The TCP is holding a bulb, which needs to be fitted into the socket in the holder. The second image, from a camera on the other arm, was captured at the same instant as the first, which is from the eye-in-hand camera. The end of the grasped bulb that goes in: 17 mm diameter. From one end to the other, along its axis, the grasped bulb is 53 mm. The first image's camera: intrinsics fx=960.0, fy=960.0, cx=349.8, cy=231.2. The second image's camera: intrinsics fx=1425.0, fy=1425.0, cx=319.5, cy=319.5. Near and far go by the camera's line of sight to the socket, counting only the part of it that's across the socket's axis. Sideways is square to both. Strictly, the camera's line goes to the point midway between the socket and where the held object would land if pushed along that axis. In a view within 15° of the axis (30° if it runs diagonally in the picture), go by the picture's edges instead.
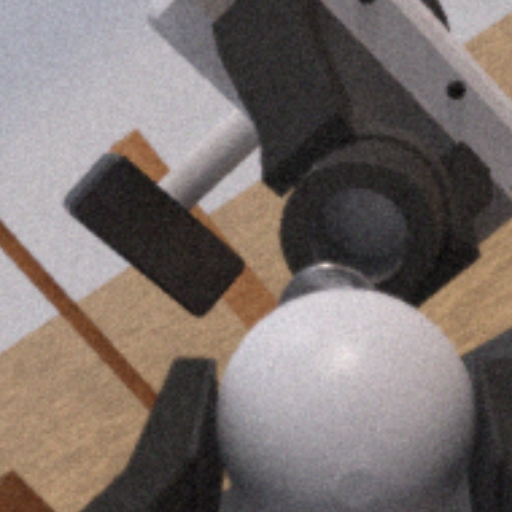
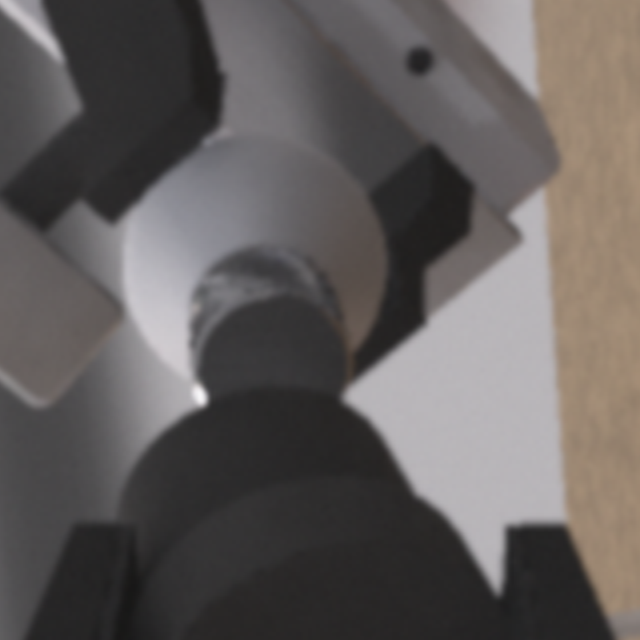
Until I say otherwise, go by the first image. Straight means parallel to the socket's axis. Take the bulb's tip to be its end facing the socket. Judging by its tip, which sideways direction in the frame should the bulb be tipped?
Right

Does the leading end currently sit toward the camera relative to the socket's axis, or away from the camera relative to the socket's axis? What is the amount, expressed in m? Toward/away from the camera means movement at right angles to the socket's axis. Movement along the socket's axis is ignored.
away, 0.0094 m

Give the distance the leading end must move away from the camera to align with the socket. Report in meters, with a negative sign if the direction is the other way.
-0.0094
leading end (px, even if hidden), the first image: x=328, y=309
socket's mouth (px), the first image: x=357, y=237
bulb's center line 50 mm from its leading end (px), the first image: x=354, y=473
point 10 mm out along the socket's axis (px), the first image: x=349, y=254
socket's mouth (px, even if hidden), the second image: x=259, y=511
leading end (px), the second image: x=273, y=369
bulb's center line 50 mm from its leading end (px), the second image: x=250, y=237
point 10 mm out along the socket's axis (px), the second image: x=237, y=456
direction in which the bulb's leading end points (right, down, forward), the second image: [0.09, 0.32, -0.94]
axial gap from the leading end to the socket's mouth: 0.0121 m
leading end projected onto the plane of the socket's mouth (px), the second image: x=303, y=430
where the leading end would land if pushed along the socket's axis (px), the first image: x=339, y=285

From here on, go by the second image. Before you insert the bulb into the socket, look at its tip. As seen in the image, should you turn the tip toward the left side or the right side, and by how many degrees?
The right side, 6 degrees

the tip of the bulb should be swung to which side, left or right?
right
